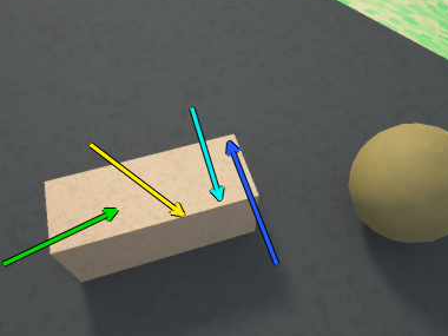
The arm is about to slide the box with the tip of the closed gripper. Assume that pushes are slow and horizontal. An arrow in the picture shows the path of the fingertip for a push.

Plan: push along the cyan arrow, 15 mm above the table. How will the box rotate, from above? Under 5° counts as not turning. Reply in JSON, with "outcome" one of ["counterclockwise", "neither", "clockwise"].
{"outcome": "clockwise"}
